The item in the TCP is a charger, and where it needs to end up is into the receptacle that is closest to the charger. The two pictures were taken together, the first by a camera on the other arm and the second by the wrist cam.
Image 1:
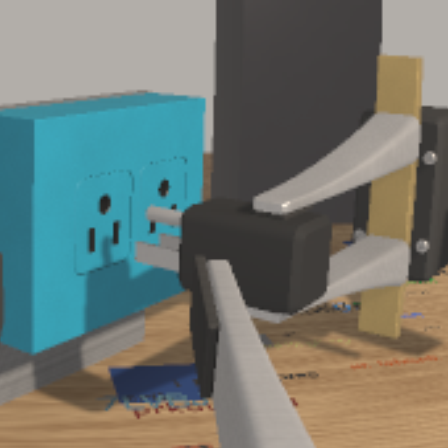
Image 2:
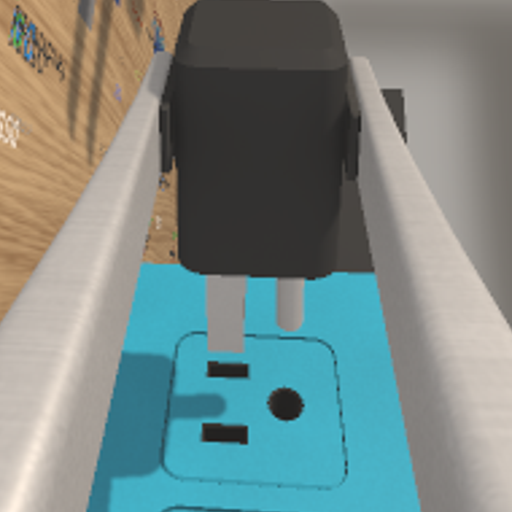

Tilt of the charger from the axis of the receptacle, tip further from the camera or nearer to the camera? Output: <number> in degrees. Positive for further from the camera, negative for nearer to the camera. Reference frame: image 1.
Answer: 0.0
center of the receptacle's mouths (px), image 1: [104, 221]
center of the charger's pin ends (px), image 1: [148, 231]
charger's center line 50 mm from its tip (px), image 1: [289, 260]
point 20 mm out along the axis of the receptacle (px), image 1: [153, 232]
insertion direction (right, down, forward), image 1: [-0.73, -0.08, 0.68]
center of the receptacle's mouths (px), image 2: [253, 401]
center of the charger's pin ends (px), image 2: [256, 321]
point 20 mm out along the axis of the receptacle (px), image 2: [255, 315]
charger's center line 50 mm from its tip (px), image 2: [259, 70]
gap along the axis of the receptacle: 18.4 mm
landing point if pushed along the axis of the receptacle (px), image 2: [254, 400]
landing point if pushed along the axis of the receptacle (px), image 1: [103, 221]
